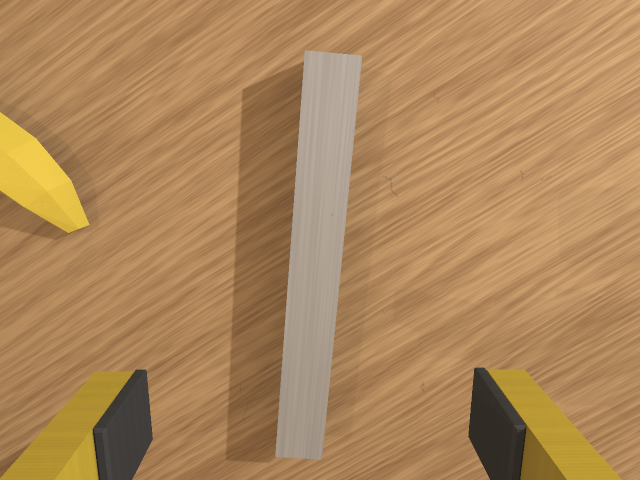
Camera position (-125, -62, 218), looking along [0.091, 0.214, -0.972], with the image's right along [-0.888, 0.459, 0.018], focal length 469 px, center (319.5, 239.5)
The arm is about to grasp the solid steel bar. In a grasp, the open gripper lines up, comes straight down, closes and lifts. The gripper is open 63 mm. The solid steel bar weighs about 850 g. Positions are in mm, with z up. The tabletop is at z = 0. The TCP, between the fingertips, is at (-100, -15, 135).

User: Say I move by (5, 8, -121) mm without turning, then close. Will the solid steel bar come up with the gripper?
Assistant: Yes.

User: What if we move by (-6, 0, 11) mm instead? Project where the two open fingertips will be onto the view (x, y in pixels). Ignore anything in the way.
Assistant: (157, 428) and (523, 425)

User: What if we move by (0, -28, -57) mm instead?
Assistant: (163, 221) and (371, 221)

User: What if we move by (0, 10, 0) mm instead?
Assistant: (177, 444) and (489, 441)

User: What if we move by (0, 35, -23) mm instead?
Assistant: (251, 458) and (491, 456)

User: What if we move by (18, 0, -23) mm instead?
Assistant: (117, 382) and (372, 381)

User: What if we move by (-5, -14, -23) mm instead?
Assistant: (170, 294) and (435, 293)
